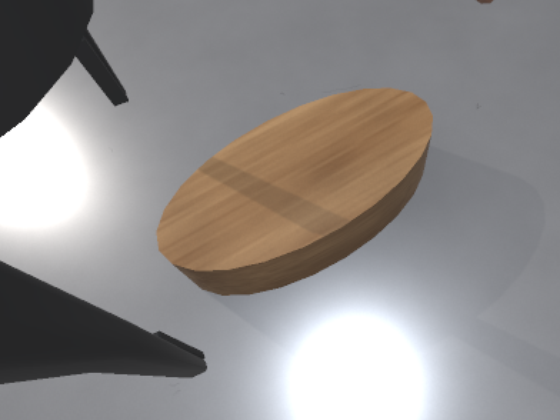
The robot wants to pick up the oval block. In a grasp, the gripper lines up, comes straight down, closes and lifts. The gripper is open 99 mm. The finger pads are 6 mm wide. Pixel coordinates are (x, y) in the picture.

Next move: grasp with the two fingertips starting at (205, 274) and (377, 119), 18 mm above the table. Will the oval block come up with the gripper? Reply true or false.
false
